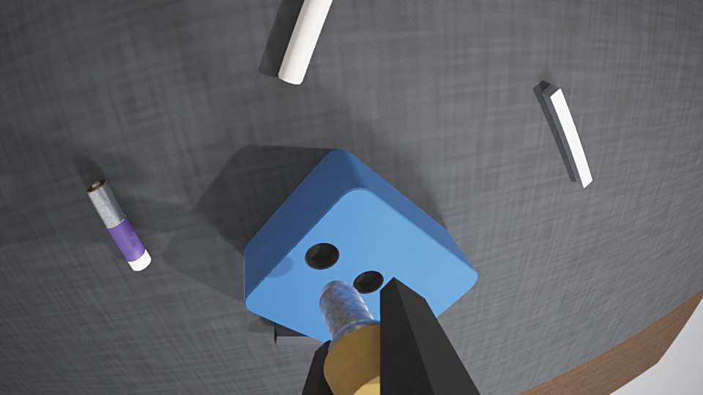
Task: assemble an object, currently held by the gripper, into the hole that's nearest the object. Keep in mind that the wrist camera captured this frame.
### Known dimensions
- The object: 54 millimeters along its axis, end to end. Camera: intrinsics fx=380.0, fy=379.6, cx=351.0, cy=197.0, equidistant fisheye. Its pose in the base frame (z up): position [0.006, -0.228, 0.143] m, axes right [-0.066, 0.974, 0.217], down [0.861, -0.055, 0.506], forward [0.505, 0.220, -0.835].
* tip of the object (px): [335, 292]
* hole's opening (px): [322, 256]
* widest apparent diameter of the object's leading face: 29 px
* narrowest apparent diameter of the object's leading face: 24 px
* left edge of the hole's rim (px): [306, 260]
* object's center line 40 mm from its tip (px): [371, 366]
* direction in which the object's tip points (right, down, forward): [-0.28, -0.28, 0.92]
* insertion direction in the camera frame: [-0.22, -0.51, 0.83]
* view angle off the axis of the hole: 41°
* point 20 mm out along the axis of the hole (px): [331, 293]
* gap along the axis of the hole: 15.9 mm
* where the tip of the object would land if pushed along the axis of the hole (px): [327, 264]
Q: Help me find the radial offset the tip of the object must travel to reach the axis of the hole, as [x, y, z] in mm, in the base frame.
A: [-3.9, -2.2, 0.0]
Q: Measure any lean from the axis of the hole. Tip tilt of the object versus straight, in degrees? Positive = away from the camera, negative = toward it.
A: +13°
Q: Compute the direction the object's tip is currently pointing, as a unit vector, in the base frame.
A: [0.24, -0.05, -0.97]
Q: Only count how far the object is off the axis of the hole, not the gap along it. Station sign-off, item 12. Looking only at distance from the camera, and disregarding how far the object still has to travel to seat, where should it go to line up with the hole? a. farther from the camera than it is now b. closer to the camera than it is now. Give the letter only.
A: b
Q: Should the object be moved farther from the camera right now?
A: No
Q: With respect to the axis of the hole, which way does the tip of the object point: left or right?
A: left
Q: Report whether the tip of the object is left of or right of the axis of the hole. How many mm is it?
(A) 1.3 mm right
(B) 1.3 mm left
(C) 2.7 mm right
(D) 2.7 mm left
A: A
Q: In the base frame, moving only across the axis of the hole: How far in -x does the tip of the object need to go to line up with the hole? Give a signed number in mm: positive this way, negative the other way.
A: 3.9
